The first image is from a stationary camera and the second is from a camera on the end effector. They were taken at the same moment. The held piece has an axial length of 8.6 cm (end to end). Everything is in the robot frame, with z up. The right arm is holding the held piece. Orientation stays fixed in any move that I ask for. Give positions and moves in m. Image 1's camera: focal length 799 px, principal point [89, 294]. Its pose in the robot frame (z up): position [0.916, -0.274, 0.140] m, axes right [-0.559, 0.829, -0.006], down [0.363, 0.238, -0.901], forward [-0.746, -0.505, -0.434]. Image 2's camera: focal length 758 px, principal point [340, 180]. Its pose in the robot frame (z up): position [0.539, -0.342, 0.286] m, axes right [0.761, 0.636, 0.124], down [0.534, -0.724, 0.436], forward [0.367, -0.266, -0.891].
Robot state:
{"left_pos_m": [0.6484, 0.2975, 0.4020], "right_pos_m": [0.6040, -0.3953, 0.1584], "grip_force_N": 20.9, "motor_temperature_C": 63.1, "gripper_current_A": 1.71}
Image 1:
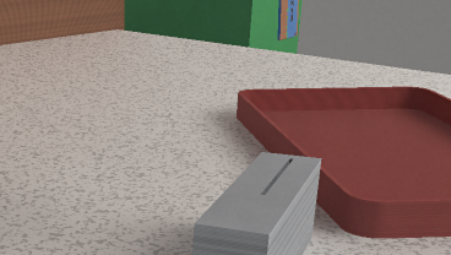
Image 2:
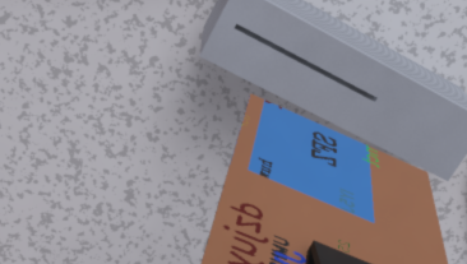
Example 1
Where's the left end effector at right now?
[0.6484, 0.2975, 0.4020]
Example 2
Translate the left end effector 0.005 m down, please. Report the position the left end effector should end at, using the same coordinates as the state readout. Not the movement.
[0.6484, 0.2975, 0.3970]
